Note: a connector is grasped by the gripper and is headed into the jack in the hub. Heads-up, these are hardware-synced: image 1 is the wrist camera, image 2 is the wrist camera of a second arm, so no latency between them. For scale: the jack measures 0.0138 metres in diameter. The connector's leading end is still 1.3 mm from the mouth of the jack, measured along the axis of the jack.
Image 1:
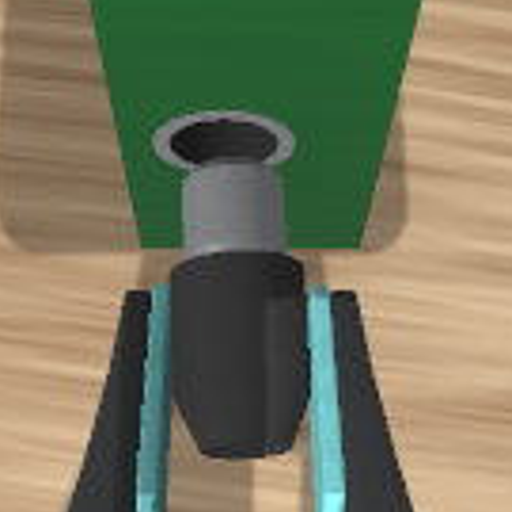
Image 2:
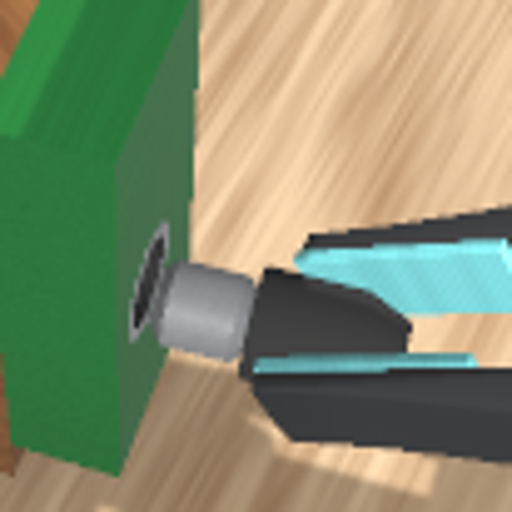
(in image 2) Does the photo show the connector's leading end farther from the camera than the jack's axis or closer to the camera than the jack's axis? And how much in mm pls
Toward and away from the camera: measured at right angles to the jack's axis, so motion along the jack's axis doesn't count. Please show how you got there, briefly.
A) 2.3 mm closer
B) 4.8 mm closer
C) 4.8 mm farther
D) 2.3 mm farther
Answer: Image 2: tip at (159, 298), jack at (148, 281)
Image 1: tip at (231, 171), jack at (223, 144)
Let g be the gap along the axis, d the offset away from image 2's camera, and s the offset downward in image 2
s ≈ 2.0 mm
In image 2 it looks 2.1 mm out along the axis: 0.98 g + 0.18 d = 2.1
In image 1 it looks 1.0 mm across the axis (right is positive): 0.55 d - 0.83 s = 1.0
Solving: g = 1.3 mm, d = 4.8 mm
So: C
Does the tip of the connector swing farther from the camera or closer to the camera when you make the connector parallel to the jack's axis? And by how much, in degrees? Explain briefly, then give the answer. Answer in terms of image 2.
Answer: If it were straight, the connector would be seen about 80° from end-on
It's seen about 83° from end-on
Its rear end leans 83 - 80 = 3° farther from the camera, so its tip points closer to the camera
So: 3° farther
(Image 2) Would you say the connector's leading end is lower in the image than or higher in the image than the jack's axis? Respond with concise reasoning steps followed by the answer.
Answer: Tip at (159, 298), jack at (148, 281)
Gap along the axis ≈ 1.3 mm
Pushed straight in, it lands at (150, 296)
Its miss has a component of 13.7 px down in the image
Scale that way ≈ 6.98 px/mm
Offset = 13.7 / 6.98 = 2.0 mm
So: Lower
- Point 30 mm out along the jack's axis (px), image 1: (222, 377)
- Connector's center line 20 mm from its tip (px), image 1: (239, 320)
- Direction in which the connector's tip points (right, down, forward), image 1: [-0.05, -0.95, 0.31]
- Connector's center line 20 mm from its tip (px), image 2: (293, 332)
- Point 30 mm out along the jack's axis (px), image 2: (351, 340)
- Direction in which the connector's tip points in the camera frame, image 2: [-0.97, -0.24, 0.08]
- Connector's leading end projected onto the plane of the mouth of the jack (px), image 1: (231, 162)
